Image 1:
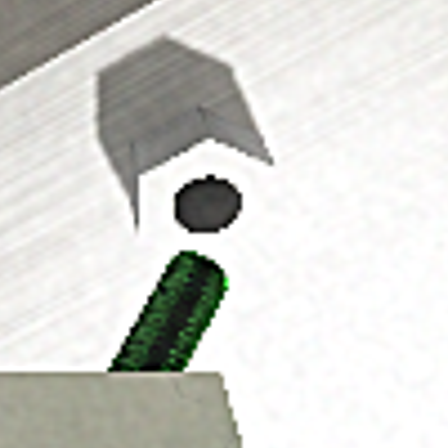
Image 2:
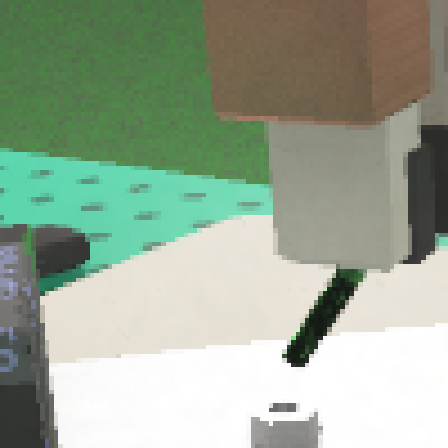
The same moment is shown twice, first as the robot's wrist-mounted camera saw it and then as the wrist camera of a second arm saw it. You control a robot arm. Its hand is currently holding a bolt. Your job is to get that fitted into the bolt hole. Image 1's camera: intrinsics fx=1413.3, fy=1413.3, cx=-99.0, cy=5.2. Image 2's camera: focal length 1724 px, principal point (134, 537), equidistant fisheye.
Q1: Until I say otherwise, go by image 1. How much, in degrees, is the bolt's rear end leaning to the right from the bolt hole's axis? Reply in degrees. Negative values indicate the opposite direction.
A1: -34.2

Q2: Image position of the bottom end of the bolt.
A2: (200, 272)

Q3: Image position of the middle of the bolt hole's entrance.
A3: (207, 205)

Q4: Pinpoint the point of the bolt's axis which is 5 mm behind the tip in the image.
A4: (174, 318)

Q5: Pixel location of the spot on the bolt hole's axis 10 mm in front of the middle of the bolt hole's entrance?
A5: (232, 280)

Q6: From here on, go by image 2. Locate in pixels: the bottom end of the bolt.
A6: (292, 362)

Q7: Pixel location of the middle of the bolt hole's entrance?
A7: (284, 408)

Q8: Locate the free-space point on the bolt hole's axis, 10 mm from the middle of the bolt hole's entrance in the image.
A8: (280, 355)

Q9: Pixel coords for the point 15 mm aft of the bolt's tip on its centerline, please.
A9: (337, 293)

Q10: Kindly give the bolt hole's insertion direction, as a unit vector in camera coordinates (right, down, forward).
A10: [0.10, 0.88, 0.46]

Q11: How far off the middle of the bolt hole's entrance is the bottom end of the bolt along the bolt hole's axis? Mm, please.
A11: 9.0 mm

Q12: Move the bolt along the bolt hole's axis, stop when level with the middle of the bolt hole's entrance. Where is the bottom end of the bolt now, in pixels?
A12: (295, 409)

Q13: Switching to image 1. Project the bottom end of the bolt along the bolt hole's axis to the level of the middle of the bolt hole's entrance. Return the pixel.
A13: (179, 206)

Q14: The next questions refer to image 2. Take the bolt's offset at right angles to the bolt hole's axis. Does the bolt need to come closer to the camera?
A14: No.

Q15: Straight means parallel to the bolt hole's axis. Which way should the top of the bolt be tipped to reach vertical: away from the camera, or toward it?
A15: away

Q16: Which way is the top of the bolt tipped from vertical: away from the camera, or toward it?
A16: toward
